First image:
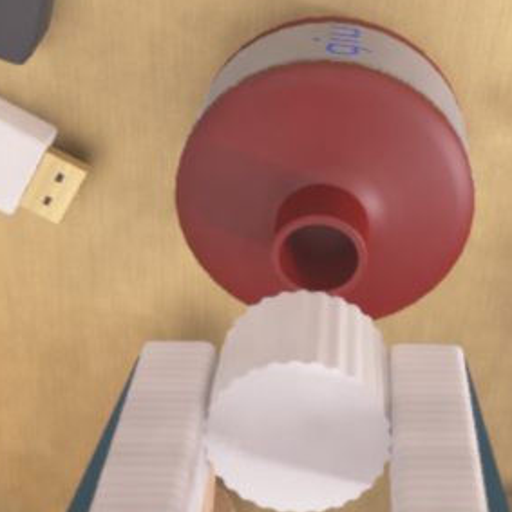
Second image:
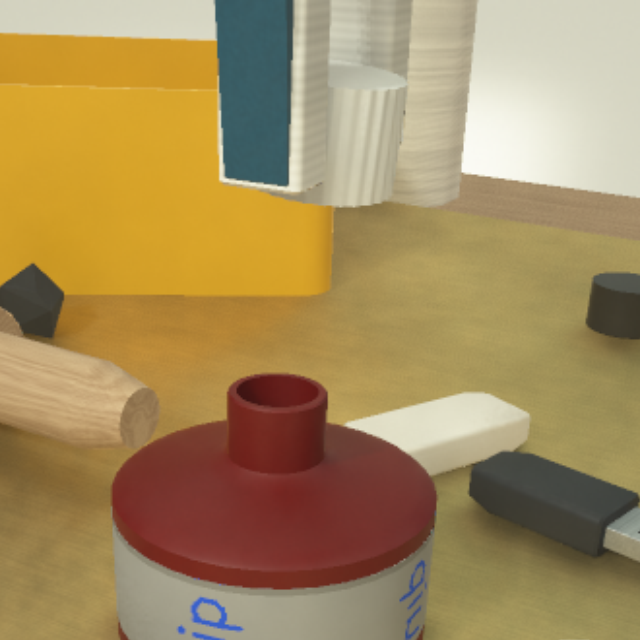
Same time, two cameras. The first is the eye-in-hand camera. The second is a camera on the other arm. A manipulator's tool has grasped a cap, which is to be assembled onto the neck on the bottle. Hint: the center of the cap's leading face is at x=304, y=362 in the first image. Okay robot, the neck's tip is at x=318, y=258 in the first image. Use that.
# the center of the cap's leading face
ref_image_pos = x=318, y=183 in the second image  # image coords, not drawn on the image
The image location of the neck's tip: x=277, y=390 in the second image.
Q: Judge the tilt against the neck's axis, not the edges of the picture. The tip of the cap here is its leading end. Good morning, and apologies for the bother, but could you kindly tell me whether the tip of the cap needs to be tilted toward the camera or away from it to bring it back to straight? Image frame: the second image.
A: Toward

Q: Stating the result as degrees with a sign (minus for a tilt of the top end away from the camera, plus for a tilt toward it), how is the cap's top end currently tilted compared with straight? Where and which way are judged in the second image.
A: +3°

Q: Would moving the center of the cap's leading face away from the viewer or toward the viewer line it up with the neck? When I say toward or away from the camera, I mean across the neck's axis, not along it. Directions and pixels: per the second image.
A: away

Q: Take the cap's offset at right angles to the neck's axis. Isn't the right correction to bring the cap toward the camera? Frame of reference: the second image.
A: No

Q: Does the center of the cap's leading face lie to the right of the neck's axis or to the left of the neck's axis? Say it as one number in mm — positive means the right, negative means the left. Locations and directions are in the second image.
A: 5

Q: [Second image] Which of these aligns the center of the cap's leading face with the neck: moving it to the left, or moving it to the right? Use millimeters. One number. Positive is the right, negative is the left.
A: -5
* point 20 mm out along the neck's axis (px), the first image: x=309, y=336
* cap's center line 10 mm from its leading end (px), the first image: x=300, y=412
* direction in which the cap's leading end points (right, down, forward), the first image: [0.00, -0.41, 0.91]
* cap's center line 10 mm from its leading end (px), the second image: x=326, y=110
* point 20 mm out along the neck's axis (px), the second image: x=280, y=264
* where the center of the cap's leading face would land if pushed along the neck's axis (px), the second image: x=310, y=398
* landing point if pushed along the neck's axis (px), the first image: x=320, y=228

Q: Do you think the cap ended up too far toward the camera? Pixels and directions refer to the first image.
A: Yes

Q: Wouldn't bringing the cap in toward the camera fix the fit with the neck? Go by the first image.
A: No
